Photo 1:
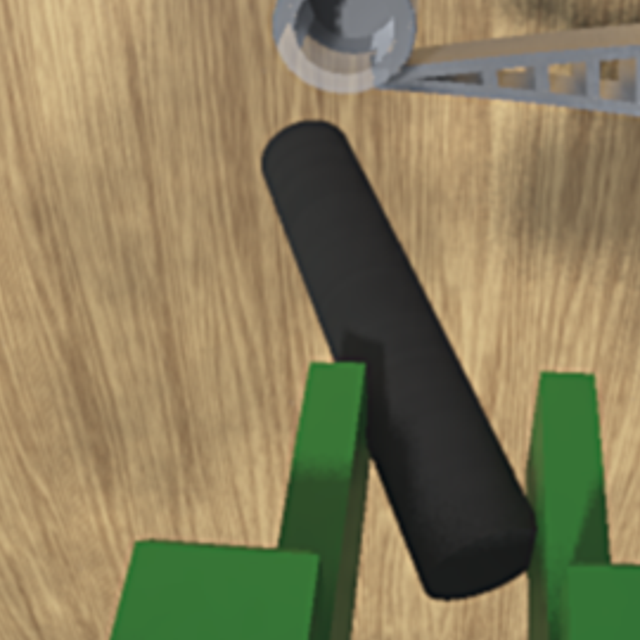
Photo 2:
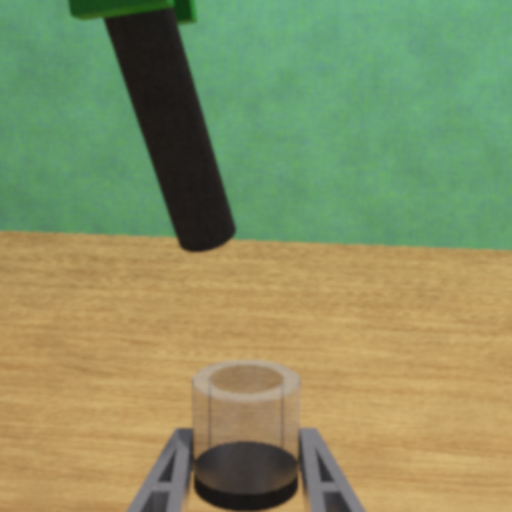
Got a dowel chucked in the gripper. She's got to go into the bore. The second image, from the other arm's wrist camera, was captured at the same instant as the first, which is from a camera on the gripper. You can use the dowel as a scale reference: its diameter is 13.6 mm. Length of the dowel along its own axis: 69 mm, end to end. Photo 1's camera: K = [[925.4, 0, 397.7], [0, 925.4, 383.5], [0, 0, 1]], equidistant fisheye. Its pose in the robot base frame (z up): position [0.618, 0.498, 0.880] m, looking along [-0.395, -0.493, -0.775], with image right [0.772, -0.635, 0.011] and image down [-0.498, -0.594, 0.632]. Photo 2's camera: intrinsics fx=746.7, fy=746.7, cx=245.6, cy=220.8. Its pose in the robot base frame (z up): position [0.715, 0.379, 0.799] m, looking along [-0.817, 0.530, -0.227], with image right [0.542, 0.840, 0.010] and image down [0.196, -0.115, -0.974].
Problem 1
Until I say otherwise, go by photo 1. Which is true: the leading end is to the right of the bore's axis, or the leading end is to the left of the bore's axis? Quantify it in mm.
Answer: Left, 0.2 mm
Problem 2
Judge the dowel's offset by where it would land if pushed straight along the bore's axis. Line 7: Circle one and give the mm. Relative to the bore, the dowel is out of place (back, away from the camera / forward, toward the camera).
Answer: Back, away from the camera, 9.7 mm
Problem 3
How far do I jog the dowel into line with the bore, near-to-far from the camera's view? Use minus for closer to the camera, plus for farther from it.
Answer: -9.7 mm
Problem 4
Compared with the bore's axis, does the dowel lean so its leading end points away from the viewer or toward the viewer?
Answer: Toward
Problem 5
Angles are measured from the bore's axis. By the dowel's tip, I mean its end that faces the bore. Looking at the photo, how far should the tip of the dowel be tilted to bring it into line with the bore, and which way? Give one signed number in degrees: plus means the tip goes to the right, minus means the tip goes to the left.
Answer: 23°
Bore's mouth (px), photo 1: (343, 28)
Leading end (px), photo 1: (305, 157)
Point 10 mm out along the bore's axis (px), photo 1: (338, 47)
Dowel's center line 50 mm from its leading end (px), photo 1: (421, 421)
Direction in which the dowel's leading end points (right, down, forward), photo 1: [-0.32, -0.74, 0.58]
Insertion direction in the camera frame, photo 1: [0.04, -0.64, 0.76]
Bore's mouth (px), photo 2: (246, 378)
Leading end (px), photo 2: (207, 235)
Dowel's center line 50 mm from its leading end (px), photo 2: (141, 22)
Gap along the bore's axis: 32.7 mm
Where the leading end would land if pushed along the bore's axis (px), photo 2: (208, 372)
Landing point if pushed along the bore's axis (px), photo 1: (328, 77)
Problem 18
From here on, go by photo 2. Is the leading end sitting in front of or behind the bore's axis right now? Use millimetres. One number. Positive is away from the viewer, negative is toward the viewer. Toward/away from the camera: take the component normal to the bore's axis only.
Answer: +4.3
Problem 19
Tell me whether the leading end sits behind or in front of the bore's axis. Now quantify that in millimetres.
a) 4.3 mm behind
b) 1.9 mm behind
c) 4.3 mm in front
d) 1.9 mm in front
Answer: a
